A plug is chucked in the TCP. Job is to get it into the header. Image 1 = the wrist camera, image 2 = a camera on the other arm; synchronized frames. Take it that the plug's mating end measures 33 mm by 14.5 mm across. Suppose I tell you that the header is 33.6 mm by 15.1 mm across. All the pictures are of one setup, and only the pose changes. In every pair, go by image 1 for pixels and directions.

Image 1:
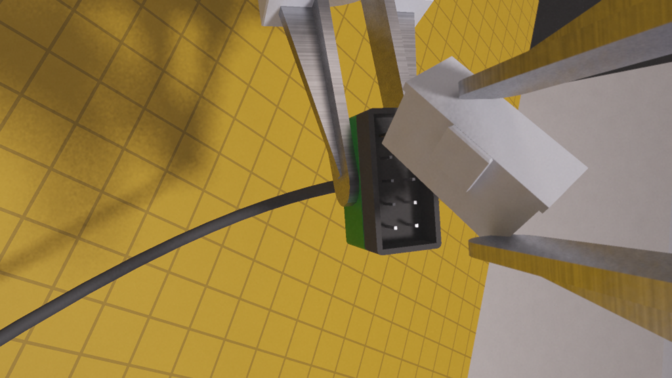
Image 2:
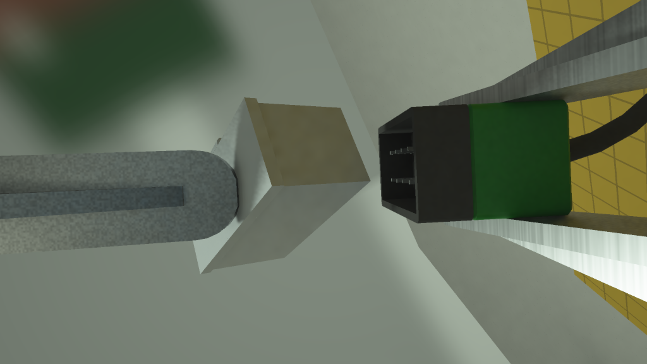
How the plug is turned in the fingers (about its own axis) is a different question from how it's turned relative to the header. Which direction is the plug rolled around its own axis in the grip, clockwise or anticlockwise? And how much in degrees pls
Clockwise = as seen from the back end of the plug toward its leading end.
Anticlockwise, 30 degrees
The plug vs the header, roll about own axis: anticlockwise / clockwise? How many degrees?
Anticlockwise, 29 degrees
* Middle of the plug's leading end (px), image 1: (454, 179)

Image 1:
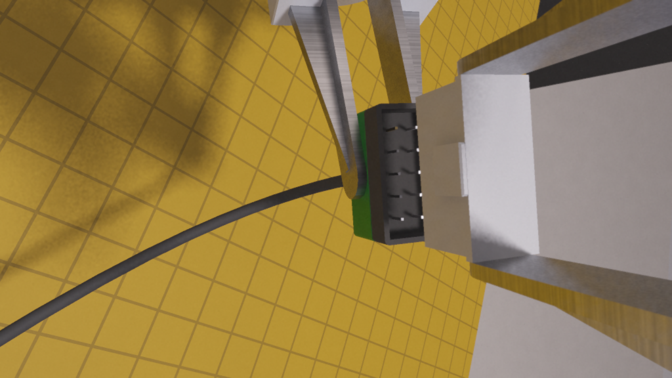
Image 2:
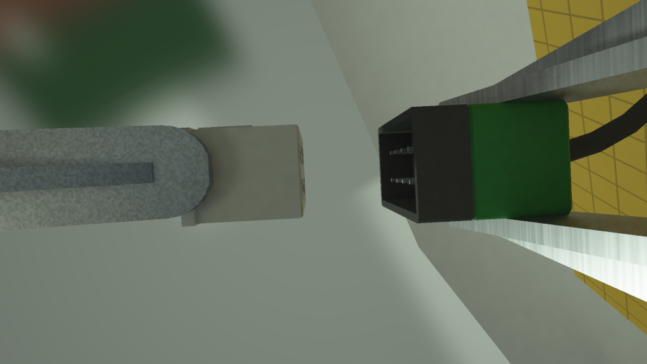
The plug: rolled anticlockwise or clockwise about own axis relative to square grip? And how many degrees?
0 degrees
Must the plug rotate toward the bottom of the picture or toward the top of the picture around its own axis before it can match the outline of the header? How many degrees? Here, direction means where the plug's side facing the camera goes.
0 degrees
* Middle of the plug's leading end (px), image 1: (448, 170)

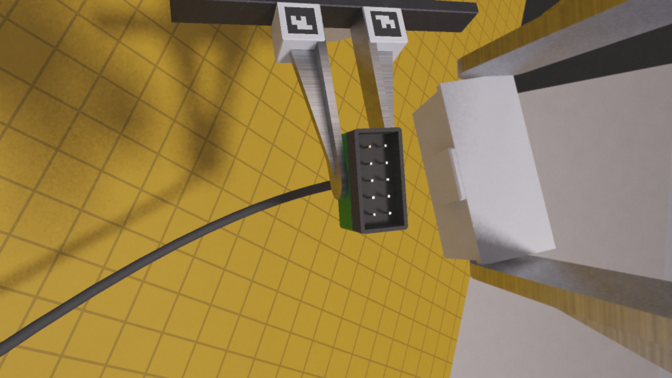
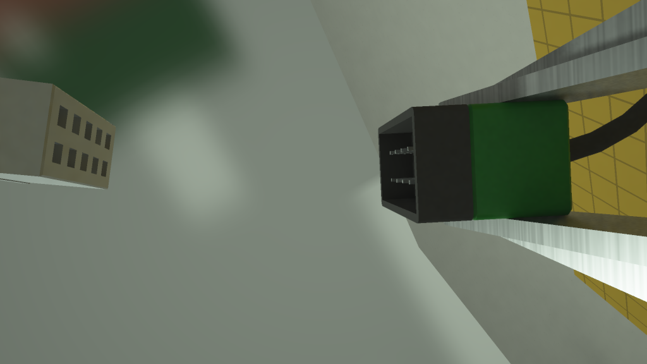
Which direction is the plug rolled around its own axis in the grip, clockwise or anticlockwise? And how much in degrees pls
Anticlockwise, 7 degrees
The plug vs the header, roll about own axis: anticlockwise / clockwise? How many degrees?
Anticlockwise, 6 degrees
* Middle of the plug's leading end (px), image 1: (457, 179)

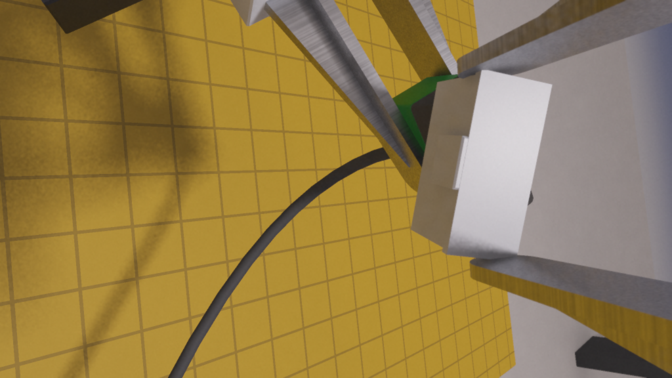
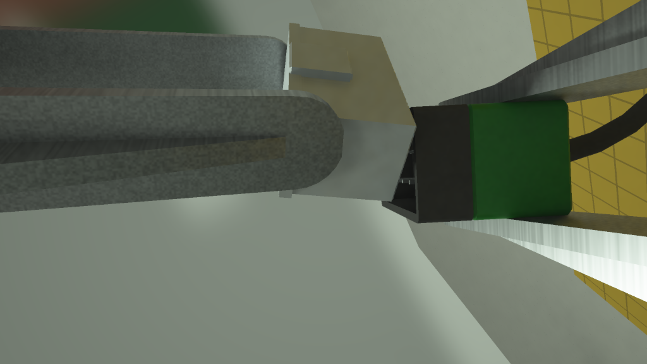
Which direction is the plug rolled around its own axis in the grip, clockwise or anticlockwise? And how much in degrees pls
Clockwise, 12 degrees
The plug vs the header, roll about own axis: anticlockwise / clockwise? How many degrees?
Clockwise, 38 degrees
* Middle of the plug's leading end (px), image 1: (452, 161)

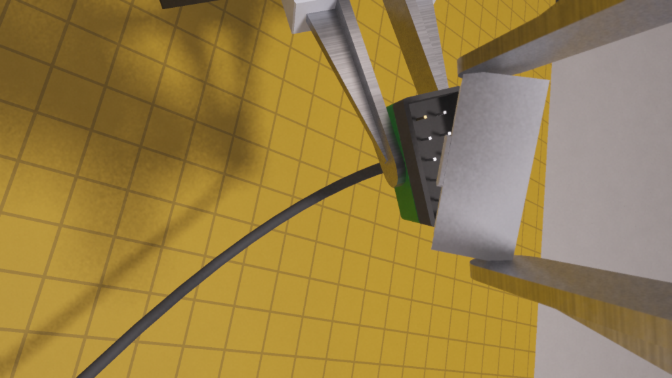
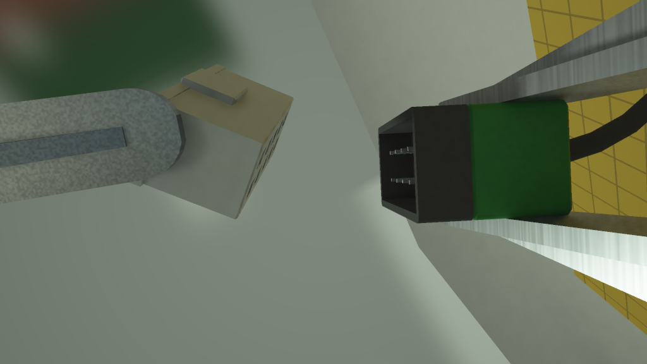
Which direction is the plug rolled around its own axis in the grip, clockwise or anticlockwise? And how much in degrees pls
Clockwise, 14 degrees
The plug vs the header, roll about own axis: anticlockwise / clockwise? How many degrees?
Clockwise, 23 degrees
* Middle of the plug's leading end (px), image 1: (479, 164)
